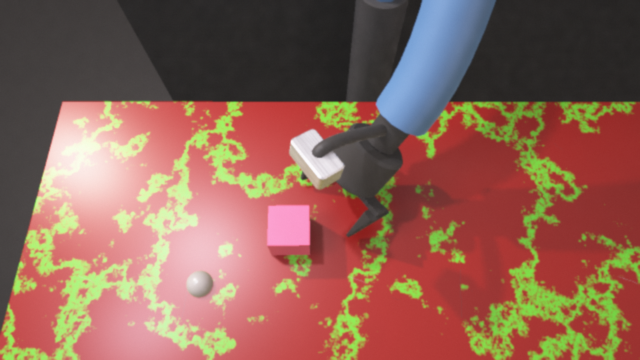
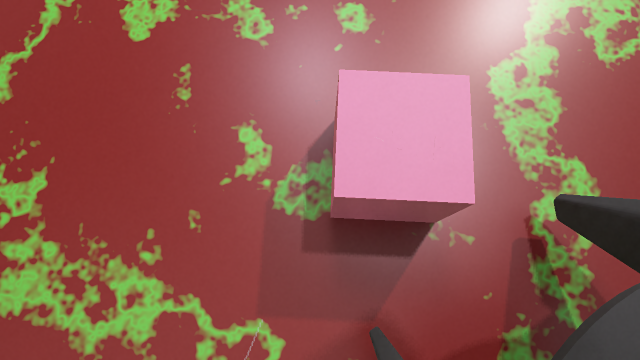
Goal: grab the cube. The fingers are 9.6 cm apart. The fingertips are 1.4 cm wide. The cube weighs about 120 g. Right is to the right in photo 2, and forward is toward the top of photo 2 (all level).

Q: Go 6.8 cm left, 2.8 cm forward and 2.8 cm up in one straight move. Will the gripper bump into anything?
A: Yes
